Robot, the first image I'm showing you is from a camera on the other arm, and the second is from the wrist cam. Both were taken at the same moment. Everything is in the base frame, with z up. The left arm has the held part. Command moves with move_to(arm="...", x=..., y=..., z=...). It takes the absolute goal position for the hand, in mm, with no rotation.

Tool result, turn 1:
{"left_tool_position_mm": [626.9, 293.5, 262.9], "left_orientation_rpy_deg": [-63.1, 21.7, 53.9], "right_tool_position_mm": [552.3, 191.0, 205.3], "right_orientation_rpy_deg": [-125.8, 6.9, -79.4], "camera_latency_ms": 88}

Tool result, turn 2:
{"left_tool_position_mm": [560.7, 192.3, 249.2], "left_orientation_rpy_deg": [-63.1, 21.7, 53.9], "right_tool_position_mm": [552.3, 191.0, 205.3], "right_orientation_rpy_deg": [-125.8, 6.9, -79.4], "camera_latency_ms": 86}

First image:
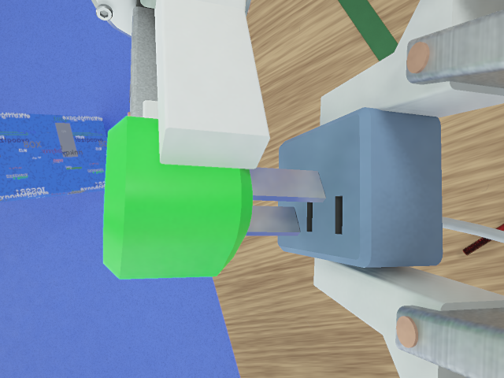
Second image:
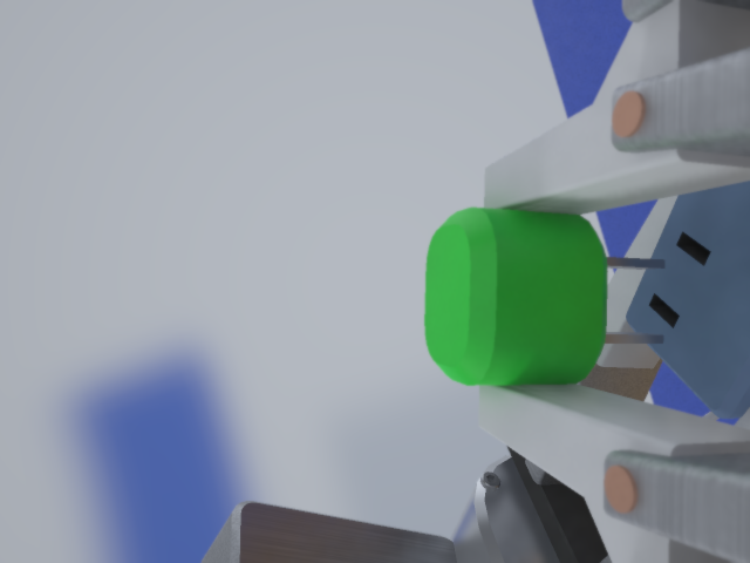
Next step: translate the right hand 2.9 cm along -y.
move_to(arm="right", x=552.3, y=162.0, z=205.3)
